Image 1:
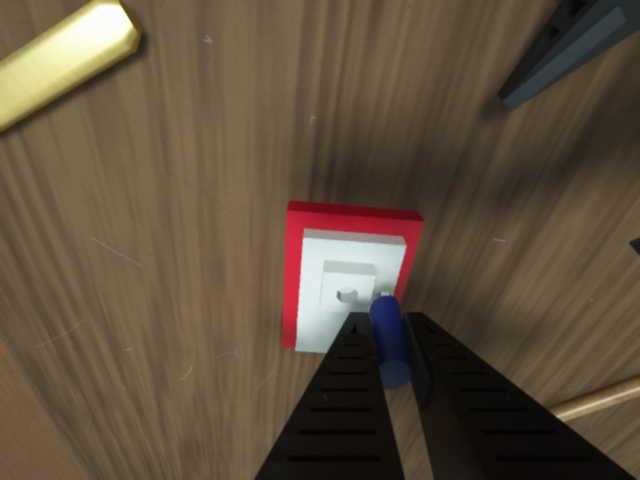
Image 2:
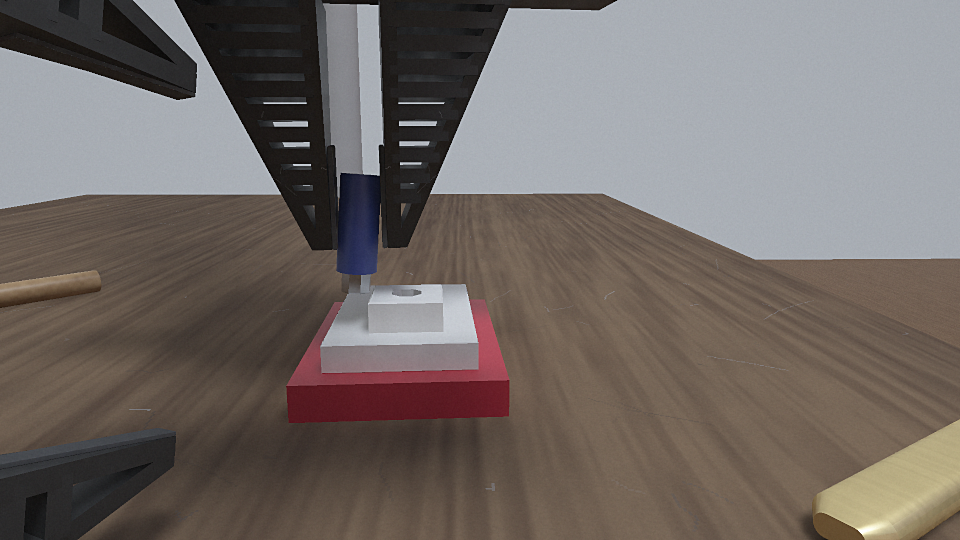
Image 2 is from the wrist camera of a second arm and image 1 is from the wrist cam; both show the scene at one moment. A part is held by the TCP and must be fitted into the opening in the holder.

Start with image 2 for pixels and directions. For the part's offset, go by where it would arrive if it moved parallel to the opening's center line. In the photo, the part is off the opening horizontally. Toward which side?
The left side
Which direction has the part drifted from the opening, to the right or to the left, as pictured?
It has drifted to the left.
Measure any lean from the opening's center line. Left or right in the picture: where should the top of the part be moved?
Left
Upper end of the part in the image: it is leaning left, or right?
right
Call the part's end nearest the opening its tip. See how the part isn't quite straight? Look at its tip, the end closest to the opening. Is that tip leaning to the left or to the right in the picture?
Left
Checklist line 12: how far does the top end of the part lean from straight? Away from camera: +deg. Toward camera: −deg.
3°
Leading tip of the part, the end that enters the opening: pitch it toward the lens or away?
Away
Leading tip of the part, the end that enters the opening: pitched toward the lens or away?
Toward the lens
